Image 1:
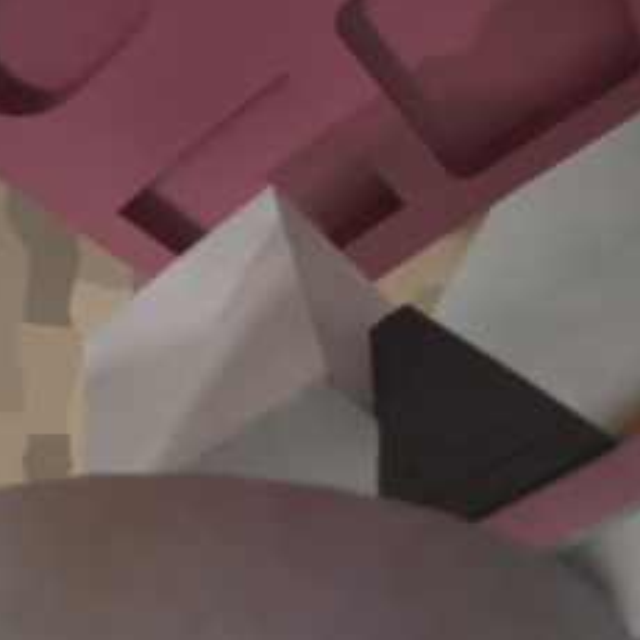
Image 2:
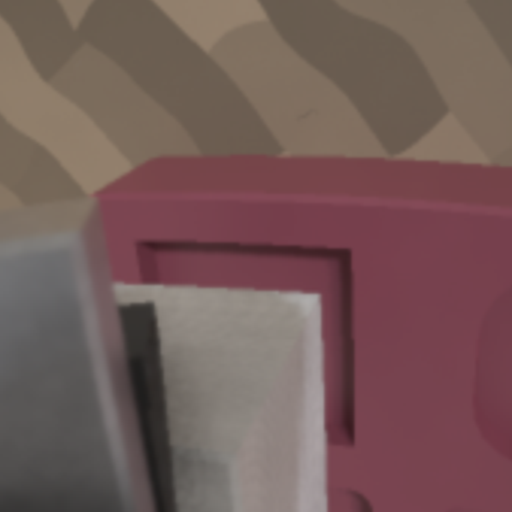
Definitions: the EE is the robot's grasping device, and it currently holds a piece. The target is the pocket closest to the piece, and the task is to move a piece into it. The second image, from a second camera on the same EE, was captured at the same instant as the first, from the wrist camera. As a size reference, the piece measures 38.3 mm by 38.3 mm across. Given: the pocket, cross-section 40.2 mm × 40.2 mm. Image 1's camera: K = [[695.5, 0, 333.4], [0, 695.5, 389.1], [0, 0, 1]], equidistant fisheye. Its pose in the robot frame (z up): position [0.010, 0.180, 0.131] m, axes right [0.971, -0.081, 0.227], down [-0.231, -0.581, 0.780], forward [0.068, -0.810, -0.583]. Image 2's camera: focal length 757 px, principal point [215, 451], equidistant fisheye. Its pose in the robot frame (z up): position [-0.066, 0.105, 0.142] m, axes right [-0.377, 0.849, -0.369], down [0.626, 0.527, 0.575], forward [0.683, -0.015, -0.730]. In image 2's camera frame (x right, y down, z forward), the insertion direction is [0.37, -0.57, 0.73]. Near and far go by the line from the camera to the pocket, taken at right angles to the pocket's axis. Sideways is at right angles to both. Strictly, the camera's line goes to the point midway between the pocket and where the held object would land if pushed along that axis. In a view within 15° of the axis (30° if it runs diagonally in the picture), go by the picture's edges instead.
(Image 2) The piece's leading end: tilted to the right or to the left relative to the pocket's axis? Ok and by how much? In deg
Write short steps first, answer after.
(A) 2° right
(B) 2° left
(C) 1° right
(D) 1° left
Leading end at [200, 400]
10 mm back along its center line: [174, 439]
If it were straight, that would be at [172, 438]
The difference has a component of 3.0 px to the right
At about 7.16 px/mm, that's 3.0 / 7.16 = 0.4 mm
Its tail end leans asin(0.4 / 10) = 2° that way, so its leading end points to the left
Answer: B
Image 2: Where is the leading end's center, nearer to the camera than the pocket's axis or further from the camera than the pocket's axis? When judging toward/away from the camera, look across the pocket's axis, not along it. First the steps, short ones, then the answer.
Image 2: leading end at [200, 400], pocket at [247, 344]
Image 1: leading end at [253, 325], pocket at [266, 206]
Let g be the gap along the axis, d the offset away from image 2's camera, and s the offset to the right in image 2
s ≈ -0.9 mm
In image 2 it looks 10.9 mm out along the axis: 0.57 g + 0.82 d = 10.9
In image 1 it looks -7.1 mm across the axis (right is positive): 0.99 d + 0.15 s = -7.1
Solving: g = 29.2 mm, d = -7.0 mm
Answer: nearer
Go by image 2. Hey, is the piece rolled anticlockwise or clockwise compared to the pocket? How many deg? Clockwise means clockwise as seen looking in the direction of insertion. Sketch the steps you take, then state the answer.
Across its leading end, its midline runs from [92, 389] to [320, 413]
Matched to the pocket, that would run from [92, 389] to [320, 412]
So it's rolled about 0°
Answer: 0°
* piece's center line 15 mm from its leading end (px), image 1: [268, 396]
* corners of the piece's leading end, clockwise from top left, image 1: [90, 334], [269, 188], [404, 318], [242, 424]
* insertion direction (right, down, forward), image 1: [-0.23, -0.78, 0.58]
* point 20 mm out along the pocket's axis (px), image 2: [206, 401]
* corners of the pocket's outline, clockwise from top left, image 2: [134, 240], [351, 249], [354, 447], [165, 421]
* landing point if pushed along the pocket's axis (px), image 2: [262, 315]
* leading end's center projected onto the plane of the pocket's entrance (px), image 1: [230, 215]
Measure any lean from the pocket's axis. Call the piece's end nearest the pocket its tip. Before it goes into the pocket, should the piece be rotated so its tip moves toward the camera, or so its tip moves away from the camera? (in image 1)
It should be rotated so its tip moves toward the camera.
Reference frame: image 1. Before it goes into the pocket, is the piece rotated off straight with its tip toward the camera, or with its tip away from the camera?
It's rotated with its tip away from the camera.
